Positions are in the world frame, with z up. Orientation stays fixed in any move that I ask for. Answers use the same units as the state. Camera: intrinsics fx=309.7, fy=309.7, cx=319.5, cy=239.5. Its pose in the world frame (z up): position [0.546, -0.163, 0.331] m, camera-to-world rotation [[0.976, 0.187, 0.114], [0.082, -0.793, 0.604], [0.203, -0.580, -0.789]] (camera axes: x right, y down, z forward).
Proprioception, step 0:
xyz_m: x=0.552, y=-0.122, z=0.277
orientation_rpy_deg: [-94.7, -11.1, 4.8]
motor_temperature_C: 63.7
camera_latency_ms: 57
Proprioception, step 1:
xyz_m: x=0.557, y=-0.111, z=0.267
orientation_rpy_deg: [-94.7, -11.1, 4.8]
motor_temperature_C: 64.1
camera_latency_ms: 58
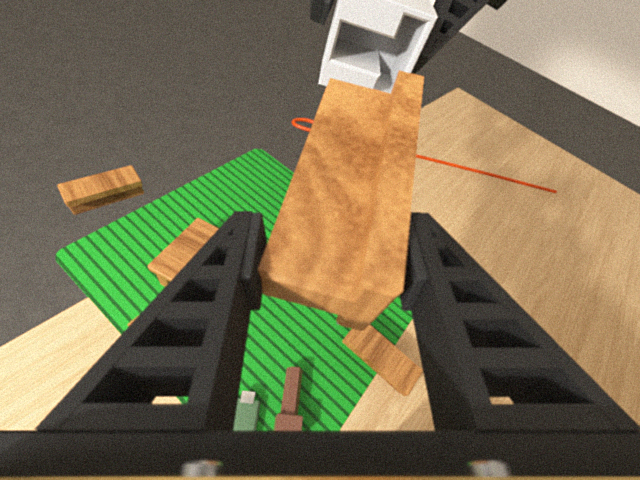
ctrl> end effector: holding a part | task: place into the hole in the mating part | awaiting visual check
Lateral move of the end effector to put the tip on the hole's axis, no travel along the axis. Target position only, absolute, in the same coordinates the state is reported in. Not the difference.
x=0.557, y=-0.111, z=0.274

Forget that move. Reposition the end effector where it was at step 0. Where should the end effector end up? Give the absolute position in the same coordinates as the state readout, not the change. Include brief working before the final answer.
Now at x=0.557, y=-0.111, z=0.267
Move by x=-0.005, y=-0.011, z=0.010
x: 0.557 - 0.005 = 0.552
y: -0.111 - 0.011 = -0.122
z: 0.267 + 0.010 = 0.277
Final answer: x=0.552, y=-0.122, z=0.277
